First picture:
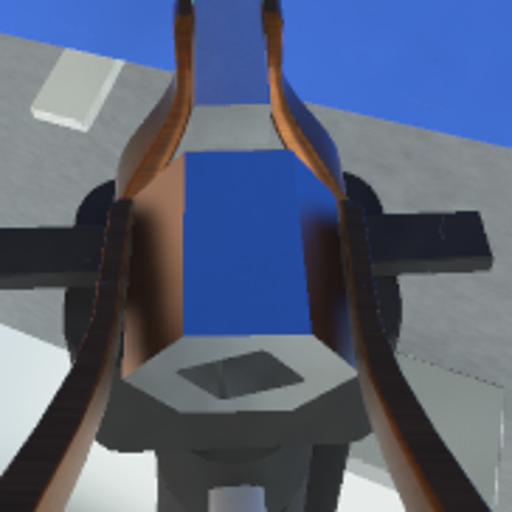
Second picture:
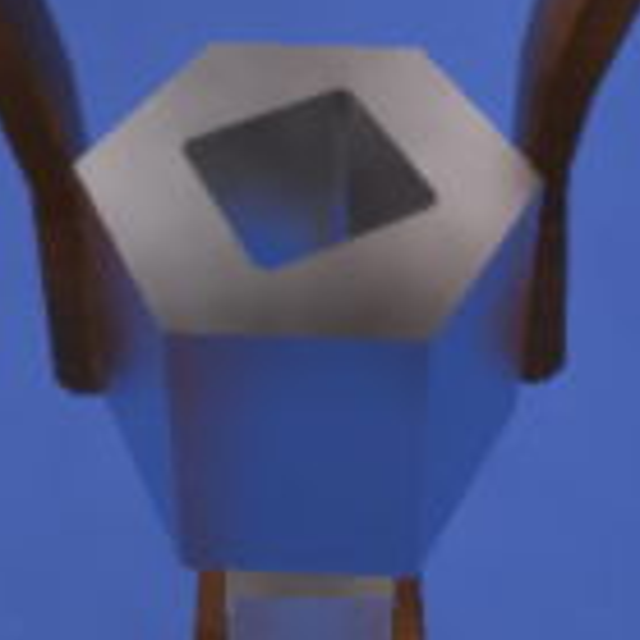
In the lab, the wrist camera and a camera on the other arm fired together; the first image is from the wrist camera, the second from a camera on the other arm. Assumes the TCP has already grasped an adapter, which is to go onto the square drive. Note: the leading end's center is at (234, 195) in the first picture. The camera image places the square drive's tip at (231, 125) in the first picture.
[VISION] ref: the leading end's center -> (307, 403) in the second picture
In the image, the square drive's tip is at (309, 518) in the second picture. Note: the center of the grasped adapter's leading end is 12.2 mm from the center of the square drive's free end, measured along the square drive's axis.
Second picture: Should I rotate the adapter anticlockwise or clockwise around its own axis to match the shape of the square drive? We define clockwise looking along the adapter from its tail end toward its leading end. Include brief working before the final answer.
Across its leading end, its midline runs from (139, 477) to (458, 336)
Matched to the square drive, that would run from (128, 403) to (486, 403)
So it's rolled about 27° anticlockwise
So: clockwise
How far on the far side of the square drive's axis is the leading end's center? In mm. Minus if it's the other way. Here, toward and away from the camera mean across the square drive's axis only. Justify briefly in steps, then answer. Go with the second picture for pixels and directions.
The second picture: leading end at (307, 403), square drive at (309, 518)
The first picture: leading end at (234, 195), square drive at (231, 125)
Let g be the gap along the axis, d the offset away from the second picture's camera, and s the offset to the right in the second picture
s ≈ -0.1 mm
In the second picture it looks 7.8 mm out along the axis: 0.52 g + 0.86 d = 7.8
In the first picture it looks 9.9 mm out along the axis: 0.88 g - 0.48 d + 0.01 s = 9.9
Solving: g = 12.2 mm, d = 1.7 mm
So: 1.7
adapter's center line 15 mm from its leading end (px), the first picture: (238, 304)
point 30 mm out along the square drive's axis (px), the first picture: (240, 332)
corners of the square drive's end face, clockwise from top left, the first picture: (192, 106), (271, 103), (269, 143), (194, 145)
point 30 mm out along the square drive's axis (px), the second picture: (309, 260)
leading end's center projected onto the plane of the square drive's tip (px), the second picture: (307, 498)
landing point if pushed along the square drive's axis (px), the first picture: (231, 119)
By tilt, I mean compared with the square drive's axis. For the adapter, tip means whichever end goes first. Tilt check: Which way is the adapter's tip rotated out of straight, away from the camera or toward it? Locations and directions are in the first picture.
The tip is rotated 2° away from the camera.
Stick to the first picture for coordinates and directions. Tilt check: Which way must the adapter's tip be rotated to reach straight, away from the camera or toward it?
The tip must be rotated 2° toward the camera.
